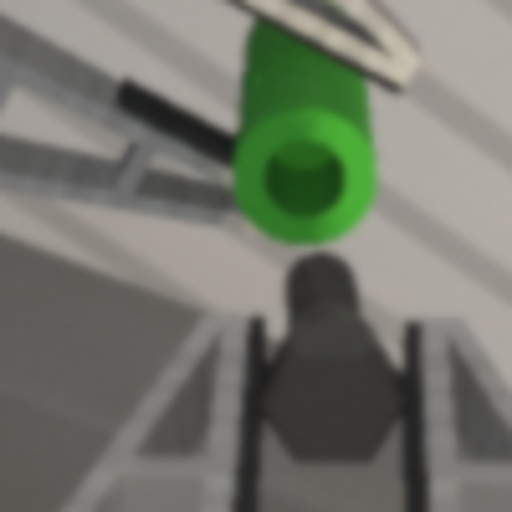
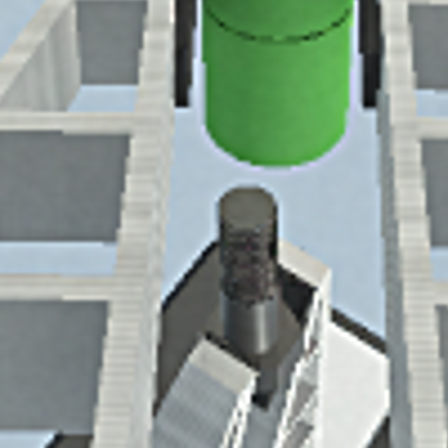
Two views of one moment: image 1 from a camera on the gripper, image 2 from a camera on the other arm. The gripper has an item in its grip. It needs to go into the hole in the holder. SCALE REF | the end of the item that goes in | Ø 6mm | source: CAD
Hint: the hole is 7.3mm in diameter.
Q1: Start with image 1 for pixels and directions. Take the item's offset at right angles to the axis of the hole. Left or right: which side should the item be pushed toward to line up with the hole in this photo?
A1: left

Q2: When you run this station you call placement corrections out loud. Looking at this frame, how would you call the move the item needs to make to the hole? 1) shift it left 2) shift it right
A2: 1

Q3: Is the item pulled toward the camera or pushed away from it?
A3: pushed
